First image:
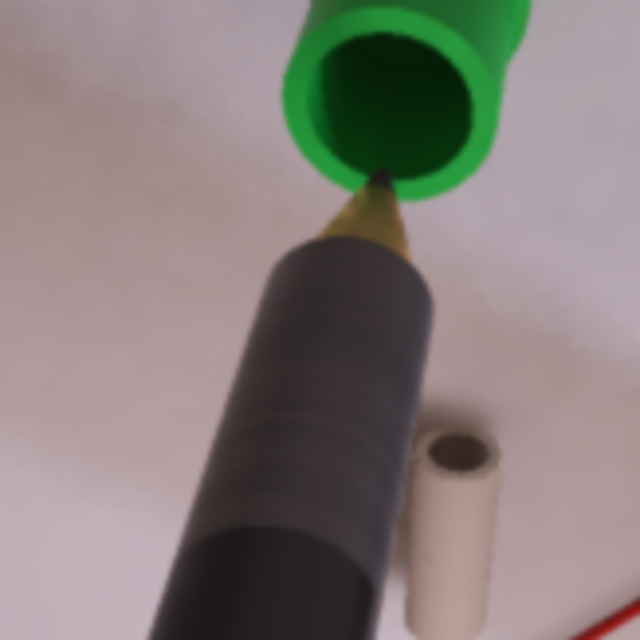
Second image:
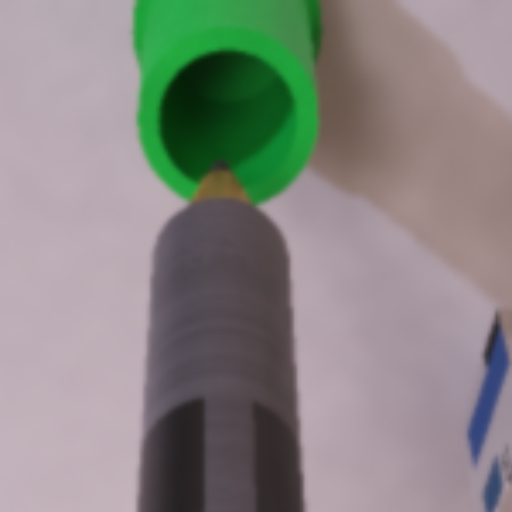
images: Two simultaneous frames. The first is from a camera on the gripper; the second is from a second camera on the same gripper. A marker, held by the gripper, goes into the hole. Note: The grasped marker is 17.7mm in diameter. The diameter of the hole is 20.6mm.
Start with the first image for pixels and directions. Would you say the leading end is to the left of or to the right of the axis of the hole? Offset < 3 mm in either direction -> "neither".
neither
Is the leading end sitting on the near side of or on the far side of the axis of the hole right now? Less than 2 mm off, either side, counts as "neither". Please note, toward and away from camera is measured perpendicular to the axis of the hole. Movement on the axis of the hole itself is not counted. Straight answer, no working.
neither
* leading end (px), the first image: x=383, y=174
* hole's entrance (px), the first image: x=390, y=108
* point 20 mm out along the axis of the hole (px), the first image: x=368, y=190
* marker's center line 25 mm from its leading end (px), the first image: x=353, y=293
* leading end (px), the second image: x=220, y=165
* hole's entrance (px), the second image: x=227, y=122
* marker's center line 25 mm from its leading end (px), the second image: x=220, y=253
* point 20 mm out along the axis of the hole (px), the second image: x=228, y=185
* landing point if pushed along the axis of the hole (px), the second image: x=220, y=118
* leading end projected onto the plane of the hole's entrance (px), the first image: x=399, y=112
